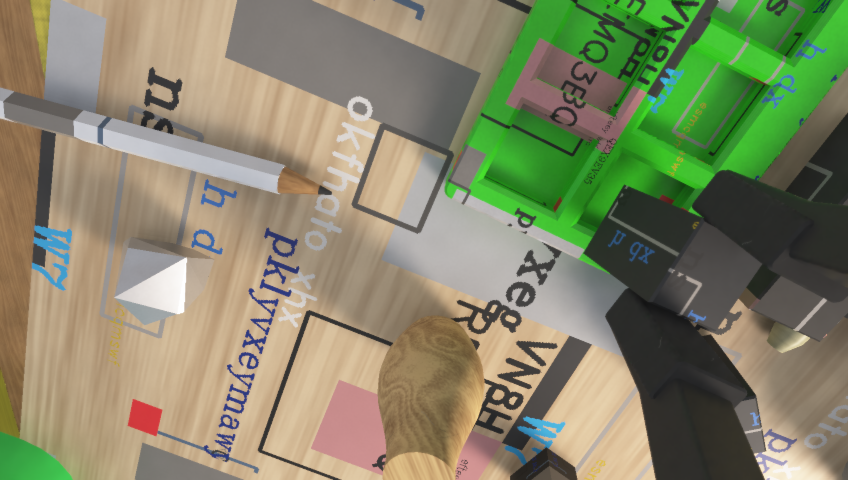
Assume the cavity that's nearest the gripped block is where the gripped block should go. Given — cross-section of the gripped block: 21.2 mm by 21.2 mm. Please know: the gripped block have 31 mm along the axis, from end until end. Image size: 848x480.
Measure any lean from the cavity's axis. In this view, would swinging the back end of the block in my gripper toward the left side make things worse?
No
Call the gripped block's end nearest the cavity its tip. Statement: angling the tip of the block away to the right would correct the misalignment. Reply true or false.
true
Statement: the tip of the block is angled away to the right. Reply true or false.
false
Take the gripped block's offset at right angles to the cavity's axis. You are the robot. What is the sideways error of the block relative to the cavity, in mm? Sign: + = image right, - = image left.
-2 mm
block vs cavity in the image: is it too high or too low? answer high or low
low
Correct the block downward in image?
No
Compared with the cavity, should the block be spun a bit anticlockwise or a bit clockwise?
anticlockwise
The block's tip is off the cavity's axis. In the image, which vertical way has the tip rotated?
Down
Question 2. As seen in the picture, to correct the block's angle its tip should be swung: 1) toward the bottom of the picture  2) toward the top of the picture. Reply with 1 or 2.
2
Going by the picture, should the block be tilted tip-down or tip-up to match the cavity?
tip-up
